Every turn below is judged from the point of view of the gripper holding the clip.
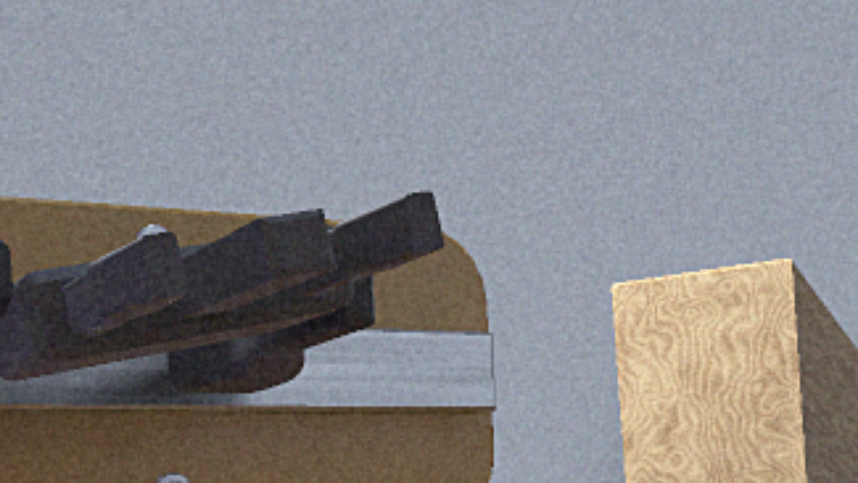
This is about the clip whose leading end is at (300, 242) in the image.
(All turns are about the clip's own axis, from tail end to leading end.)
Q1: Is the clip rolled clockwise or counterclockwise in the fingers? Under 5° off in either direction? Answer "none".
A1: clockwise
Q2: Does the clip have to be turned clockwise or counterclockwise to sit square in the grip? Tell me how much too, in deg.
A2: 11.6° counterclockwise
